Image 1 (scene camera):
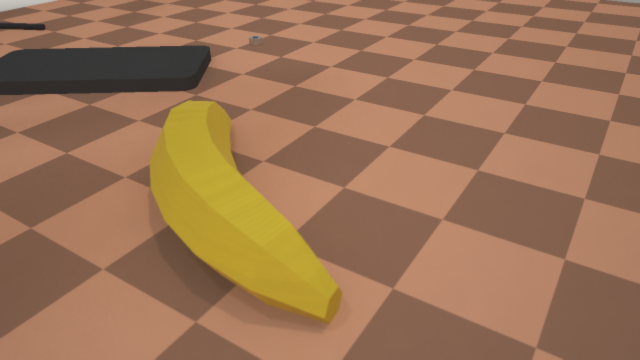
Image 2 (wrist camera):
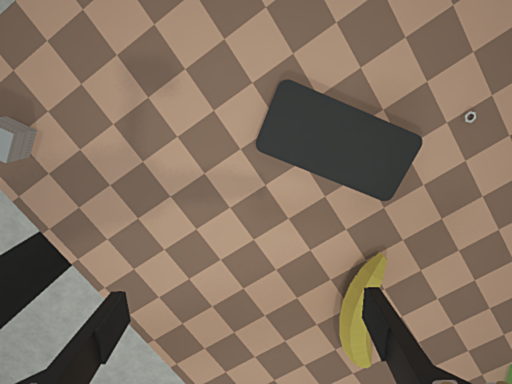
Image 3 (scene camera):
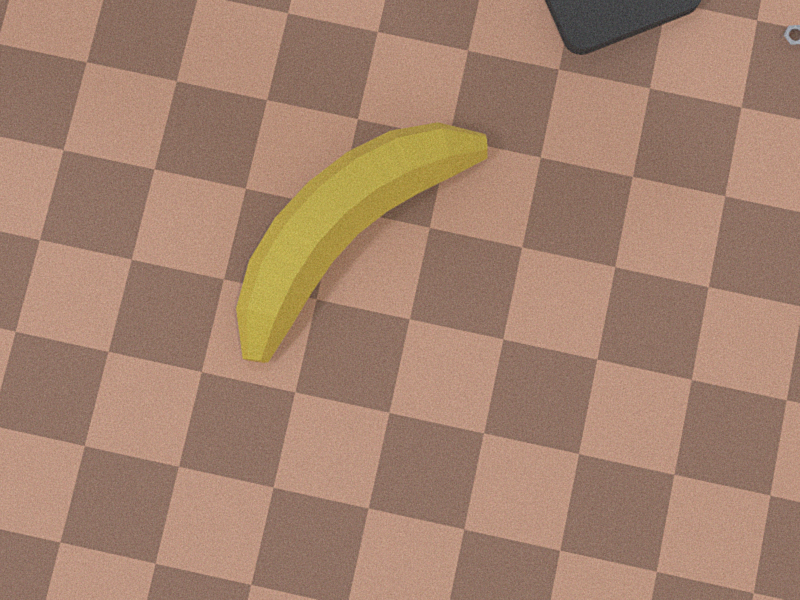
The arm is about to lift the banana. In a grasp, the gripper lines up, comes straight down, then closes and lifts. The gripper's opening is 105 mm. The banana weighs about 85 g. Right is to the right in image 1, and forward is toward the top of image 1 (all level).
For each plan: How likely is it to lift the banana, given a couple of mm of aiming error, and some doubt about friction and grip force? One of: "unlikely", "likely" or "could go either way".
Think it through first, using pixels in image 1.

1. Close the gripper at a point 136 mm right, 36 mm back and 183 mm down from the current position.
Open fingertips: (53, 157) and (265, 115)
Their height above the table: 6 mm
Way in: clear.
The fingers overlap it by 18 mm from their tips.
Width at the pads: 28 mm
Once gripped, the pads press on it about 10° from head-on.
Weight: about 85 g
Center of mass: (211, 178), 64 mm horizontally from the middle of where it's gripped
The pads can hold that.
Answer: likely
